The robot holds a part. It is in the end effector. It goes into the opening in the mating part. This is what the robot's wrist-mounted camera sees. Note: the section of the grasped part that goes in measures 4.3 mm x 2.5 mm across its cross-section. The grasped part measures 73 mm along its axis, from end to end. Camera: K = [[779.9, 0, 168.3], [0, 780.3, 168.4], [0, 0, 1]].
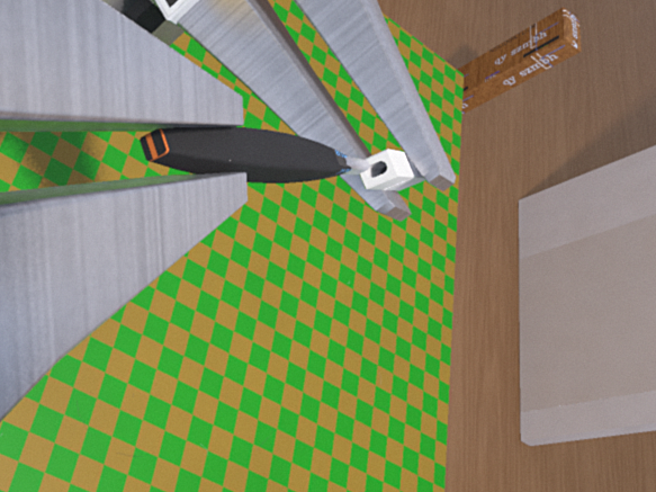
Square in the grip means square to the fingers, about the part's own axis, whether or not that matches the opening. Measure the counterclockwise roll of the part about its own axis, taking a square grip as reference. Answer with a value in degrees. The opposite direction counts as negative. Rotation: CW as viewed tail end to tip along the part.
21
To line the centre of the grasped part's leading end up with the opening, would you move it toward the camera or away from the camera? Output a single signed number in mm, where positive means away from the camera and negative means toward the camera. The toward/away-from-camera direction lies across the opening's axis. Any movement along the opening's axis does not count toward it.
0
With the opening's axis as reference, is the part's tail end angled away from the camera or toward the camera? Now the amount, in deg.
0 degrees
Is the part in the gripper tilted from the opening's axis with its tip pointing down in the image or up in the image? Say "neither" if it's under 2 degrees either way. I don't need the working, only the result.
neither
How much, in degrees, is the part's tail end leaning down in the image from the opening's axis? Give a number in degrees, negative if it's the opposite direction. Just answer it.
0
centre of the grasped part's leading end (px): (359, 167)
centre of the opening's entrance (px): (376, 169)
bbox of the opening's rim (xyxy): [366, 161, 387, 177]
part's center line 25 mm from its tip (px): (310, 161)
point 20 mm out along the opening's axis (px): (343, 165)
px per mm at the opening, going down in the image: 4.8
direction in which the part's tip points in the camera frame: [0.54, 0.03, 0.84]
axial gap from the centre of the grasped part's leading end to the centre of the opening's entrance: 11 mm
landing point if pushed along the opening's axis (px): (376, 169)
